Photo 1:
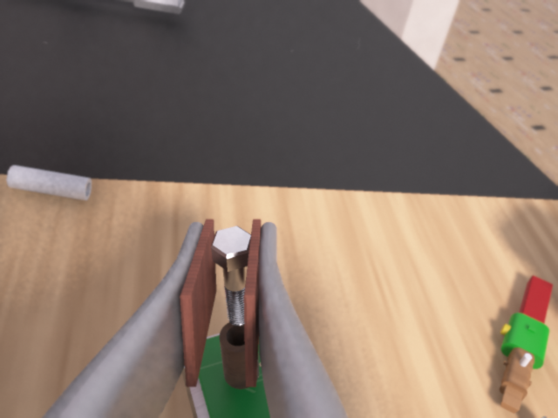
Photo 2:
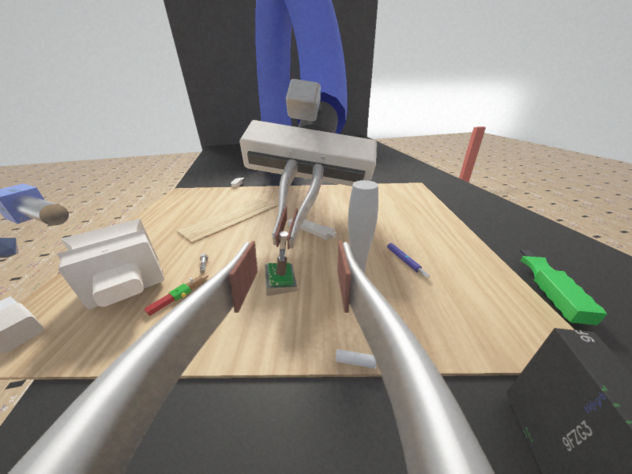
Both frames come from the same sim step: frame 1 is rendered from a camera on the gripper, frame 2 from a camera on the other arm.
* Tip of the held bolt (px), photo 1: (238, 317)
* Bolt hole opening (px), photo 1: (238, 335)
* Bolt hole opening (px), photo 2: (282, 258)
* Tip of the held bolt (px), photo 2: (281, 259)
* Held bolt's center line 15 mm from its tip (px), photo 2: (282, 245)
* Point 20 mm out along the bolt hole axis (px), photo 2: (284, 238)
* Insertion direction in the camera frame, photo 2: [-0.14, 0.86, 0.49]
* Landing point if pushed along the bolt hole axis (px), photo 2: (281, 261)
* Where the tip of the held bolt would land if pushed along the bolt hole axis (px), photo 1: (238, 320)
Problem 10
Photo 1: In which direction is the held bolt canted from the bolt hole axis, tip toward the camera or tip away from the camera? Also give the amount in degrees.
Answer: 0°
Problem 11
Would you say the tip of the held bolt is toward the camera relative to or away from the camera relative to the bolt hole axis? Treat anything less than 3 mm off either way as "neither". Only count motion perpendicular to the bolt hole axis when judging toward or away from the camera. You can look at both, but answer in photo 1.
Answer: Away
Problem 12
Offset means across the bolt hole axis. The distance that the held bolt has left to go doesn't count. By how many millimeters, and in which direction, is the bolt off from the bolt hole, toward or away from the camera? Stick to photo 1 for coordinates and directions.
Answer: 4 mm away from the camera
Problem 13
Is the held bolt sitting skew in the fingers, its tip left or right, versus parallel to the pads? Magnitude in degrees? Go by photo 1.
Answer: 0°
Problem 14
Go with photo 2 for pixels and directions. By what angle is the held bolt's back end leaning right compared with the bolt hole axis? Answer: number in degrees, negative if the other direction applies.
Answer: 0
